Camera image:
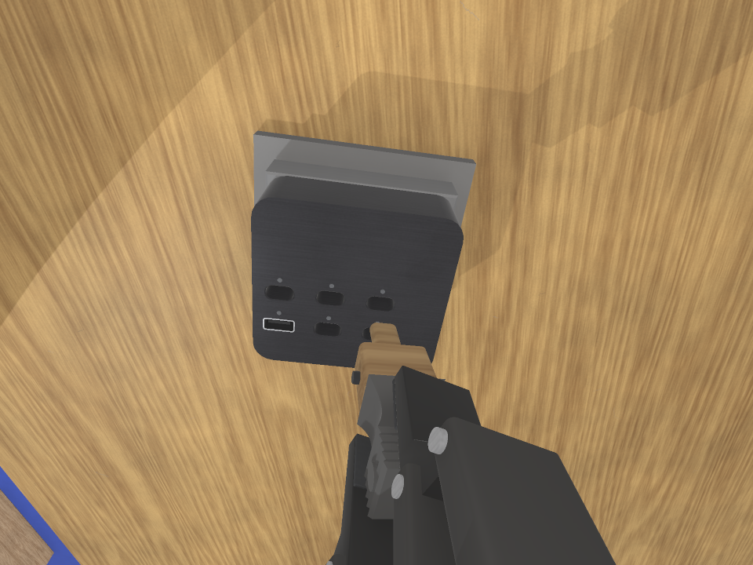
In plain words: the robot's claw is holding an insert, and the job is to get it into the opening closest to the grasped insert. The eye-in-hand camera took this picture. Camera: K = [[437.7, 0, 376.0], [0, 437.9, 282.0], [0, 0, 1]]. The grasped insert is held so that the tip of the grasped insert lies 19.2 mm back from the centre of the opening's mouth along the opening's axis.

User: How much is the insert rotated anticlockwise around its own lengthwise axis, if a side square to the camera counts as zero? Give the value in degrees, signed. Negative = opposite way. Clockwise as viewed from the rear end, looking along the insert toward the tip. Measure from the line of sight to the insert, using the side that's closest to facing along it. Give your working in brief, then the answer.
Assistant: Across its tip, its midline runs from (370, 327) to (395, 329)
Square to the camera, that would run from (370, 331) to (395, 325)
So it's rolled about 23° clockwise
=> -23
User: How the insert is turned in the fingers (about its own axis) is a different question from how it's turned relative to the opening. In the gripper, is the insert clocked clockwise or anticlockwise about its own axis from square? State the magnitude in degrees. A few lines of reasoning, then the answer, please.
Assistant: Across its tip, its midline runs from (370, 327) to (395, 329)
Square in the fingers, that would run from (371, 325) to (394, 332)
So it's rolled about 14° anticlockwise
=> 14 degrees anticlockwise
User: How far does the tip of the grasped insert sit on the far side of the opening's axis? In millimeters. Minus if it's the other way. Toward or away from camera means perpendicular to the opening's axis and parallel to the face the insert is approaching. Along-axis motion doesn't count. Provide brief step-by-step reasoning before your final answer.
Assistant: Tip at (382, 328), opening at (380, 304)
Gap along the axis ≈ 19.2 mm
Pushed straight in, it lands at (382, 301)
Its miss has a component of 2.6 px nearer to the camera
Scale that way ≈ 1.95 px/mm
Offset = 2.6 / 1.95 = 1.3 mm
=> -1.3
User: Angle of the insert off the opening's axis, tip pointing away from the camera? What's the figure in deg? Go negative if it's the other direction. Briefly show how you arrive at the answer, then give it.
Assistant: If it were straight, the insert would be seen about 36° from end-on
It's seen about 36° from end-on
Its rear end leans 36 - 36 = 0°
=> 0
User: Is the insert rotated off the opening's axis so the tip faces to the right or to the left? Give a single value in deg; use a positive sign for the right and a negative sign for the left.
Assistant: -7
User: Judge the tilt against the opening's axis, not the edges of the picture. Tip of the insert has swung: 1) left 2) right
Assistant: 1
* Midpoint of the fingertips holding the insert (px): (406, 419)
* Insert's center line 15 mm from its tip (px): (388, 352)
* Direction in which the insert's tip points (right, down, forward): [-0.13, -0.49, 0.86]
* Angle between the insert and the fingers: 7 degrees
